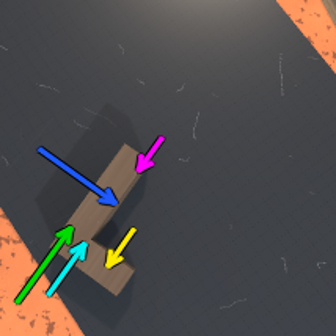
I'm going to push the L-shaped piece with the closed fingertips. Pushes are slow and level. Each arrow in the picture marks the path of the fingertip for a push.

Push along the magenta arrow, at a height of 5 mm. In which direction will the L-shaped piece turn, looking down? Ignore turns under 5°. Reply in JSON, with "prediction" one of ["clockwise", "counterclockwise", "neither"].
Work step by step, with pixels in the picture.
The push goes from (161, 138) to (139, 169).
In the picture, it goes mostly down.
The center of mass is at (102, 222).
The push's line passes through the center of mass.
Pushing down, through the center of mass, slides it with almost no turn.
Answer: {"prediction": "neither"}
